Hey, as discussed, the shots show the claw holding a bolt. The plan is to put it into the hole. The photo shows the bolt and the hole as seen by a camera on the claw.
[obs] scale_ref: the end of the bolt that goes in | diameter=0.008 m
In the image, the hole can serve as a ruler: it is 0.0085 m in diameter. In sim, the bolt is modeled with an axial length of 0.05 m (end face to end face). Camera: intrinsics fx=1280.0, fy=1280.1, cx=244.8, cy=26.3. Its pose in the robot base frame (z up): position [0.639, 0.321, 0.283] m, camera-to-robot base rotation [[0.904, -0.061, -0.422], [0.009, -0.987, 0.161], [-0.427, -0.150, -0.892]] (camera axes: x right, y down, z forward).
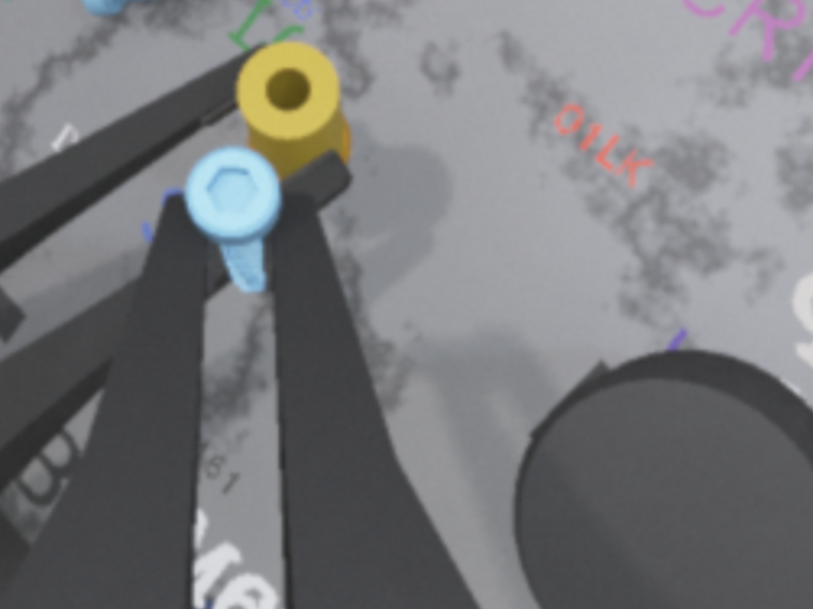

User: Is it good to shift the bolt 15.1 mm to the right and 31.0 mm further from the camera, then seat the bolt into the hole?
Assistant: No. Swing the bolt's rear end 2° to the left, pivoting on its tip. Then make that move, and slide it straight in.

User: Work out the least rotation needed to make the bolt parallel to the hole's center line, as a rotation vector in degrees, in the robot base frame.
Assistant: [1, -2, 0]

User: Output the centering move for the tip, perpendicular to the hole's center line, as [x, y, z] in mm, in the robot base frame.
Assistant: [2.1, 33.4, -8.3]

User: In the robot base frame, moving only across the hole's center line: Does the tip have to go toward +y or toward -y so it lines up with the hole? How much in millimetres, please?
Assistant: 33.4 mm +y

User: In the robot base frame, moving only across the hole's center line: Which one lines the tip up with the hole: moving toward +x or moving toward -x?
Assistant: +x

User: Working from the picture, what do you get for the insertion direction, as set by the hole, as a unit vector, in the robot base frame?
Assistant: [-0.32, -0.21, -0.92]
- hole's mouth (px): (288, 89)
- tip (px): (254, 269)
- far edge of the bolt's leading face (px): (247, 248)
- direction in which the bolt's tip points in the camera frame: [0.07, 0.39, 0.92]
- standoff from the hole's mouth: 6.3 mm
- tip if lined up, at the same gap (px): (285, 78)
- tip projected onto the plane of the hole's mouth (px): (257, 276)
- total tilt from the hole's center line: 2°
